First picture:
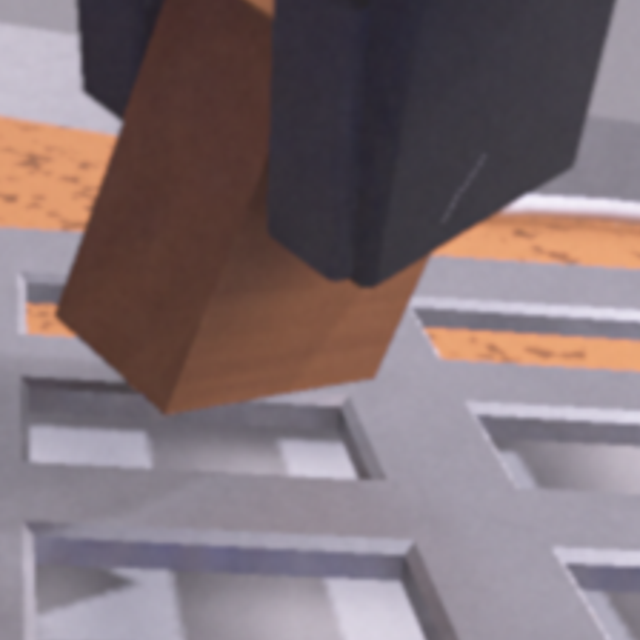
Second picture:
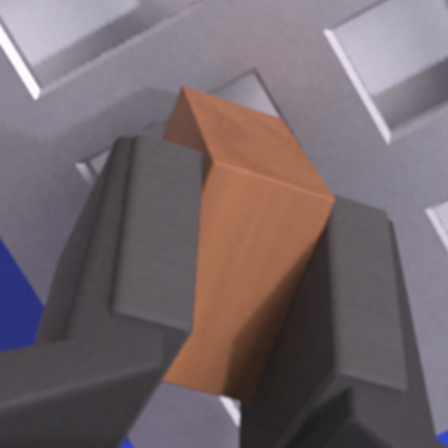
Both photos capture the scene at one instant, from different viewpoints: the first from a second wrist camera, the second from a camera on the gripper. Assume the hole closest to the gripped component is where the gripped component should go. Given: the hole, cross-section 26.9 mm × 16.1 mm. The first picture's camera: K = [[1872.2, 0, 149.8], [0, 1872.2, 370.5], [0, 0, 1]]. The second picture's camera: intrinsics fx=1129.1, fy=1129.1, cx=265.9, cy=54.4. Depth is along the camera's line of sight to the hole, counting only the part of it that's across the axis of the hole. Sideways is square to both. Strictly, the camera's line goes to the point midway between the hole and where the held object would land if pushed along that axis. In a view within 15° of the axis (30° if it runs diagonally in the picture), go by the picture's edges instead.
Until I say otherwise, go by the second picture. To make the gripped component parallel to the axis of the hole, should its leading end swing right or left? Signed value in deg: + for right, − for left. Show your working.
Leading end at (198, 187)
30 mm back along its center line: (232, 286)
If it were straight, that would be at (154, 285)
The difference has a component of 71.2 px right
At about 9.6 px/mm, that's 71.2 / 9.6 = 7.4 mm
Its back end leans asin(7.4 / 30) = 14° that way, so its leading end points left
Answer: 14

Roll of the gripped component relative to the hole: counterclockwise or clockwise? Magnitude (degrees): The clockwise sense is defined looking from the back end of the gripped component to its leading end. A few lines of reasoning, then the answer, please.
Across its leading end, its midline runs from (148, 172) to (246, 203)
Matched to the hole, that would run from (171, 145) to (224, 229)
So it's rolled about 39° counterclockwise
Answer: 39° counterclockwise

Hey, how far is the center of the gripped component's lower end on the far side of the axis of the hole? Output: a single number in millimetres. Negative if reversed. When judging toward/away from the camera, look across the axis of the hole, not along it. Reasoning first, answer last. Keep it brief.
The second picture: leading end at (198, 187), hole at (196, 171)
The first picture: leading end at (218, 350), hole at (195, 425)
Let g be the gap along the axis, d the offset away from the second picture's camera, and s the offset to the right in the second picture
s ≈ 1.1 mm
In the second picture it looks 1.9 mm out along the axis: 0.35 g + 0.94 d - 0.01 s = 1.9
In the first picture it looks 6.2 mm out along the axis: 0.92 g - 0.27 d - 0.28 s = 6.2
Solving: g = 6.9 mm, d = -0.5 mm
Answer: -0.5
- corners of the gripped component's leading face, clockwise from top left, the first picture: (52, 318), (264, 293), (374, 381), (163, 417)
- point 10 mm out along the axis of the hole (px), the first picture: (207, 310)
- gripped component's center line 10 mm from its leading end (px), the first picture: (261, 243)
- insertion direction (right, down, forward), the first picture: [-0.09, 0.93, 0.36]
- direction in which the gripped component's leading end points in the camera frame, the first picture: [-0.32, 0.83, 0.45]
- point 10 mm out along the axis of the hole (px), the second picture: (184, 196)
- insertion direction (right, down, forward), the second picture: [0.09, -0.22, 0.97]
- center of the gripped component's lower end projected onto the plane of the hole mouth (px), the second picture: (205, 170)
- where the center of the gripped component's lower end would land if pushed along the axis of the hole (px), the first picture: (209, 429)
